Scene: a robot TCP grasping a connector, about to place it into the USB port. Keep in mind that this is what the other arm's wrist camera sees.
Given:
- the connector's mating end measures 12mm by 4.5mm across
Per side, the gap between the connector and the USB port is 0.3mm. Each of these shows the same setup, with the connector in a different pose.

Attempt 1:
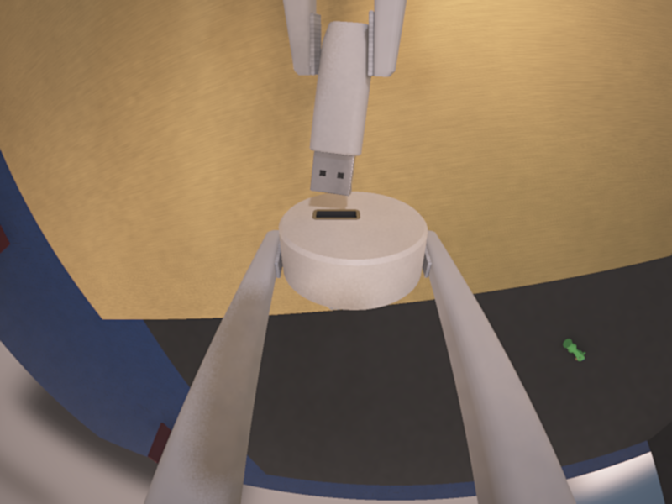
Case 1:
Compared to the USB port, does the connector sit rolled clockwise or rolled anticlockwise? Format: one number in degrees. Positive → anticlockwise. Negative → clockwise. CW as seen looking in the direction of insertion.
-10
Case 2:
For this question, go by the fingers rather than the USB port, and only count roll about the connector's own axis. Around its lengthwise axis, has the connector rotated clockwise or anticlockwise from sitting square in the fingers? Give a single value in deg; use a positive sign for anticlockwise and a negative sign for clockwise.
7
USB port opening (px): x=336, y=214
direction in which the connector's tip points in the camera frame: [-0.12, 0.94, 0.32]

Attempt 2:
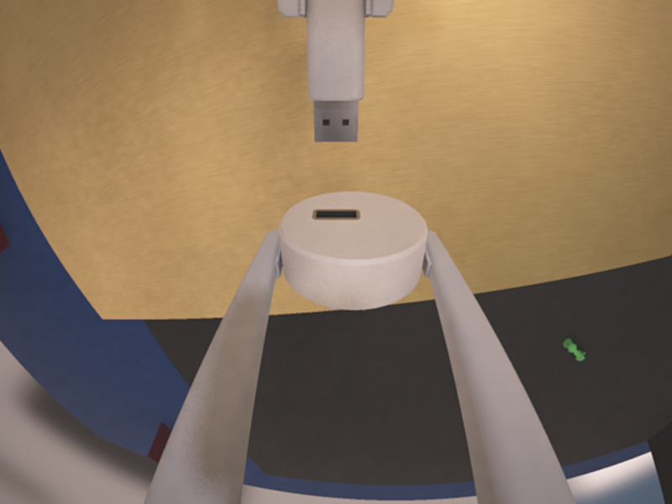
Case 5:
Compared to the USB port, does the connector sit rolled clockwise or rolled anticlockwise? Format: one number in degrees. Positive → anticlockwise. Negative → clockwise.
0
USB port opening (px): x=336, y=214
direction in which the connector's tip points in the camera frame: [0.00, 0.85, 0.52]
